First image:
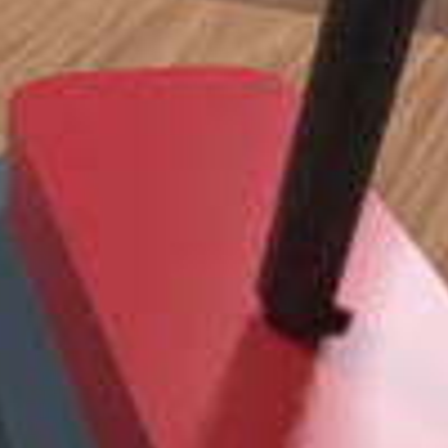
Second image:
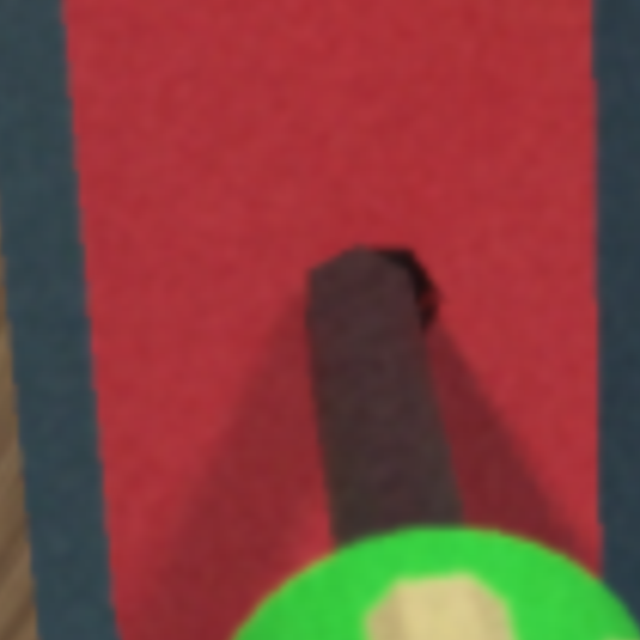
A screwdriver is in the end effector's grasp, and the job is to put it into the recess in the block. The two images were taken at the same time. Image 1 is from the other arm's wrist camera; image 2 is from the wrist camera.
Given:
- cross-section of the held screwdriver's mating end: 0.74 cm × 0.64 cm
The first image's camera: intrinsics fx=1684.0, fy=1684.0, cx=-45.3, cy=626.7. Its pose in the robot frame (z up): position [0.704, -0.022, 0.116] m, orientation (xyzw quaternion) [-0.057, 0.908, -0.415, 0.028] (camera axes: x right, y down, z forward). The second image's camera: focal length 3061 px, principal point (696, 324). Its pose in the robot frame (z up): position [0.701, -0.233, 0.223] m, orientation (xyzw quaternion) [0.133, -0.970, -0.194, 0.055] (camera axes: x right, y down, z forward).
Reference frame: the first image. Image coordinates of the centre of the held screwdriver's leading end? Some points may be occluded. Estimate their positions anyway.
(291, 306)
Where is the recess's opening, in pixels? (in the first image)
(309, 316)
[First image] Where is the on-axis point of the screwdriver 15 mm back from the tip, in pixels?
(334, 149)
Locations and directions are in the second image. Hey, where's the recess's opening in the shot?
(380, 302)
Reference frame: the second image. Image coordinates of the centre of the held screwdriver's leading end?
(356, 294)
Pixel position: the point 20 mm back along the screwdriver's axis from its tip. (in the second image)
(380, 425)
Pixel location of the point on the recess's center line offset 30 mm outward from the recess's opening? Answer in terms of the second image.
(358, 508)
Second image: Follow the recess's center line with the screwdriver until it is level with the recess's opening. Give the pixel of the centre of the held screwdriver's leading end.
(357, 290)
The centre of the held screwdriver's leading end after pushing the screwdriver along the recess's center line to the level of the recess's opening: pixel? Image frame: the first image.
(290, 313)
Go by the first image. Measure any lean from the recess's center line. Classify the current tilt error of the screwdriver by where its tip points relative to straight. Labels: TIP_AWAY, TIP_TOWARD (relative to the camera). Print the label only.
TIP_TOWARD
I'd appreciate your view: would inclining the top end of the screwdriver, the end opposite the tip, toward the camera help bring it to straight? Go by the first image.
Yes
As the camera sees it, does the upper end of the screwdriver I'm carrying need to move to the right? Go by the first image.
No
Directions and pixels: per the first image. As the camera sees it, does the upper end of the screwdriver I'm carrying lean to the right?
Yes
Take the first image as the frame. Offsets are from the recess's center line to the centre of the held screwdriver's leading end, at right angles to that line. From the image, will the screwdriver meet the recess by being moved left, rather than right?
No
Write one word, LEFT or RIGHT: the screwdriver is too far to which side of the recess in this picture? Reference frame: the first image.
LEFT
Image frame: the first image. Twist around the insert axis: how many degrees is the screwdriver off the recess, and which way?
24°, counterclockwise
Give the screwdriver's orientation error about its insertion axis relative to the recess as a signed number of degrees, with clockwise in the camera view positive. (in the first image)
-24°
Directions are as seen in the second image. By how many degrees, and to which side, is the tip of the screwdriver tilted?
7° to the left
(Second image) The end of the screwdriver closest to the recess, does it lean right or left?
It leans left.
